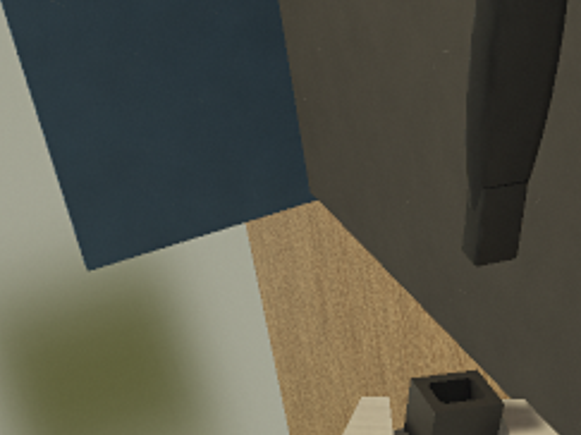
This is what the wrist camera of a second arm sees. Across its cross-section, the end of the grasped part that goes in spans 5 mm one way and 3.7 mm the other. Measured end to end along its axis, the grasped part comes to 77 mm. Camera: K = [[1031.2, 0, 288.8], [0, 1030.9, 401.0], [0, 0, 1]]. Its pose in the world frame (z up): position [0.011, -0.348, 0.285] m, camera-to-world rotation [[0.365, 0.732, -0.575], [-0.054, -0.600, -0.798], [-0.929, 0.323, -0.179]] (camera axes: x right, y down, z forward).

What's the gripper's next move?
Tilt the grasped part's back end 2.2° right and 6.7° farther from the camera, pivoting on its tip. Move the grasped part 0.9 mm left and 3.9 mm closer to the camera. Then slide it straight in.
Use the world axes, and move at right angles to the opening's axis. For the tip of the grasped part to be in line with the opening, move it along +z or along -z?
+z
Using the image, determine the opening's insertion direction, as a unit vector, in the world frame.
[0.26, -0.94, 0.21]
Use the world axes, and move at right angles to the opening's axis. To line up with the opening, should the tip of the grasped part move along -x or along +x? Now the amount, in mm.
+x, 2.6 mm
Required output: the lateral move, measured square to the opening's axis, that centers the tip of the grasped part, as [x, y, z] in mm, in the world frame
[2.6, 1.3, 2.8]
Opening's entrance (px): (456, 390)
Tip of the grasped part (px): (489, 254)
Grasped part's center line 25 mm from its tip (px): (520, 13)
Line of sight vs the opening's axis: 56.9°
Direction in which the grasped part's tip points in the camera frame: [0.02, 0.76, 0.65]
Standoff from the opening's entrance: 14.8 mm
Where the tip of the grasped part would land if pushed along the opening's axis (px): (468, 373)
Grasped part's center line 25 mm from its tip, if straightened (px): (532, 4)
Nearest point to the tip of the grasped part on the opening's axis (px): (477, 269)
